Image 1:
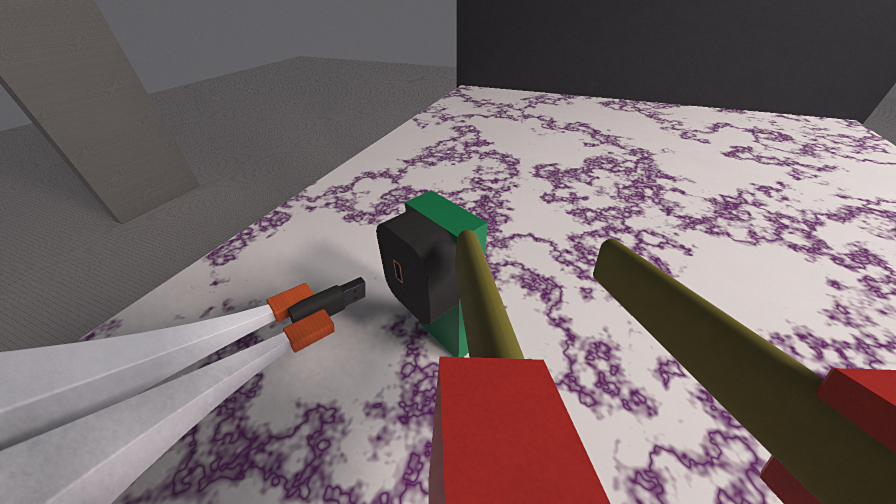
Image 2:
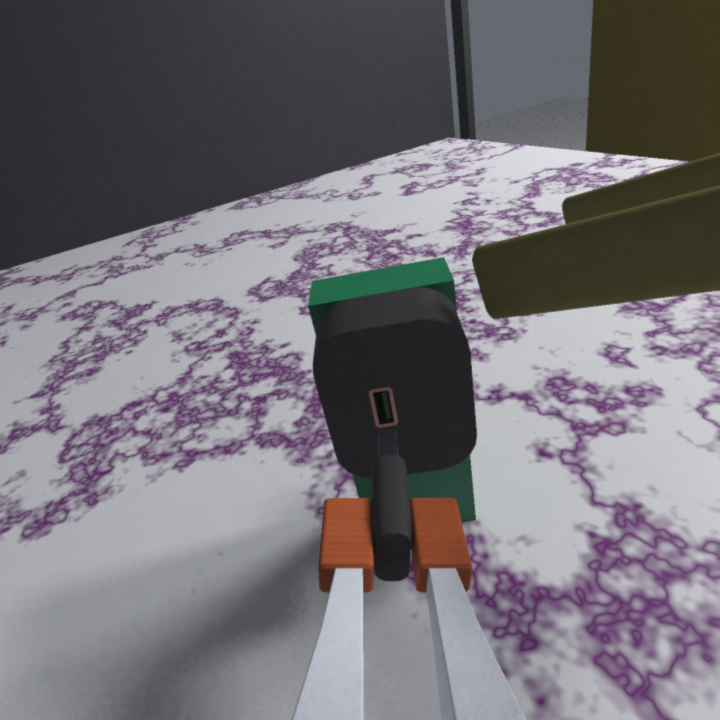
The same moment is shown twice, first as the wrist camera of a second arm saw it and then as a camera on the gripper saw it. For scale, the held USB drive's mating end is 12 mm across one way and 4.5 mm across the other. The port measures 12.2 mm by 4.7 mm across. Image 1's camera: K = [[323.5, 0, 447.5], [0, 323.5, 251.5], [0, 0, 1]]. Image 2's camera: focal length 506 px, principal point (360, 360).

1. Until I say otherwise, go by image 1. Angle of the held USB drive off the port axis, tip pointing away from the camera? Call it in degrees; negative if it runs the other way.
4
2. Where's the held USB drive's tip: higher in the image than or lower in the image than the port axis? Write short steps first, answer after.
Tip at (363, 286), port at (398, 271)
Gap along the axis ≈ 20.9 mm
Pushed straight in, it lands at (397, 267)
Its miss has a component of 3.7 px up in the image
Scale that way ≈ 1.85 px/mm
Offset = 3.7 / 1.85 = 2.0 mm
Answer: Higher
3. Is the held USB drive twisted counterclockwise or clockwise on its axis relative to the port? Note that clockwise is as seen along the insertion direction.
Clockwise
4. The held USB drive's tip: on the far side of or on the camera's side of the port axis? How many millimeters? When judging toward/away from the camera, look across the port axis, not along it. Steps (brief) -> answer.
Image 1: tip at (363, 286), port at (398, 271)
Image 2: tip at (386, 448), port at (383, 407)
Let g be the gap along the axis, d the offset away from image 1's camera, and s the offset downward in image 1
s ≈ -2.0 mm
In image 1 it looks 18.8 mm out along the axis: 0.94 g + 0.35 d = 18.8
In image 2 it looks -0.2 mm across the axis (right is positive): -0.63 d + 0.78 s = -0.2
Solving: g = 20.8 mm, d = -2.2 mm
Answer: Camera's side, 2.2 mm
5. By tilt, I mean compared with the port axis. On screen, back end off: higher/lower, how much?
Higher, 4°
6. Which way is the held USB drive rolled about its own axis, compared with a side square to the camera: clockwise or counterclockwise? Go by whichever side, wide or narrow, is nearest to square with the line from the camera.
Counterclockwise
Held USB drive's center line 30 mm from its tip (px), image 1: (304, 314)
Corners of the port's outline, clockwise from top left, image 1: (394, 261), (399, 265), (401, 281), (397, 277)
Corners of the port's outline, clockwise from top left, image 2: (372, 392), (388, 389), (394, 422), (379, 424)
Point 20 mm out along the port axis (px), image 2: (388, 454)
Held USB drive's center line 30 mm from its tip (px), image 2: (391, 537)
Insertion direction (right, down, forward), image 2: [-0.02, -0.53, 0.85]
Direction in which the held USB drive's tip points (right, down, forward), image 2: [0.01, -0.45, 0.89]
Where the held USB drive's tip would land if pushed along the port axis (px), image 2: (382, 399)
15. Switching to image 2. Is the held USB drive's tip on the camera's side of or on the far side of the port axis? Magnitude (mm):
Camera's side, 3.0 mm
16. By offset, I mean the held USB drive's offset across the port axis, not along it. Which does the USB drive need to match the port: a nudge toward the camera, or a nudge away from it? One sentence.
It needs a nudge away from the camera.
